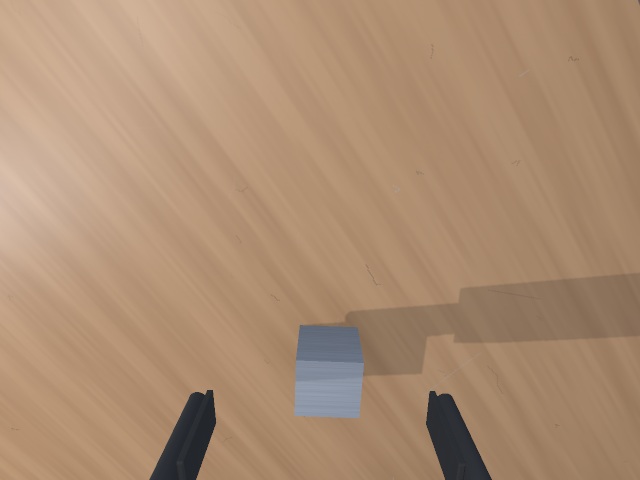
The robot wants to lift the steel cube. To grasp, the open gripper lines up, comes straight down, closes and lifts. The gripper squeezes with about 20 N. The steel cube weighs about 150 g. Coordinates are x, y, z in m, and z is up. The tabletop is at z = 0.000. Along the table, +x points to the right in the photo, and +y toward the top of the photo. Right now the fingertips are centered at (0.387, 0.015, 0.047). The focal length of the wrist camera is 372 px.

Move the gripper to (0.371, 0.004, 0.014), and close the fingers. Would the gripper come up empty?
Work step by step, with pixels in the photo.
Open fingertips: (201, 371) and (368, 371)
Their height above the table: 0.014 m
Way in: clear.
The fingers overlap it by 0.013 m from their tips.
Width at the pads: 0.026 m
Once gripped, the pads press on it head-on.
Weight: about 150 g
Center of mass: (327, 369), 0.001 m horizontally from the middle of where it's gripped
The pads can hold that.
Answer: No
